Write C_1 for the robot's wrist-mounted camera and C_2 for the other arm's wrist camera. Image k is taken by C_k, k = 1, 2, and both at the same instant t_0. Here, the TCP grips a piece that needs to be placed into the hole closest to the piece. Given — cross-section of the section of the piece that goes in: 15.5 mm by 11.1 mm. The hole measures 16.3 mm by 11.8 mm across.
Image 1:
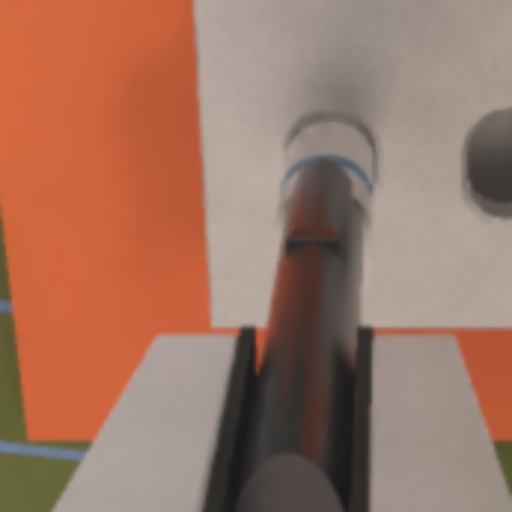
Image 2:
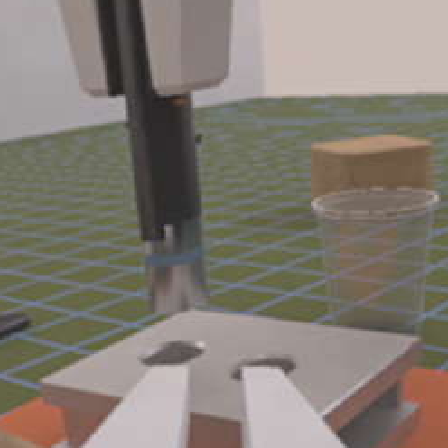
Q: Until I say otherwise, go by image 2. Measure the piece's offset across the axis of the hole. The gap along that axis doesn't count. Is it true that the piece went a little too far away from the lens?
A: Yes
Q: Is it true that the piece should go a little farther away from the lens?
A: No
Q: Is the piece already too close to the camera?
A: No
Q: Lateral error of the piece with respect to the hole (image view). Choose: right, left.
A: Right
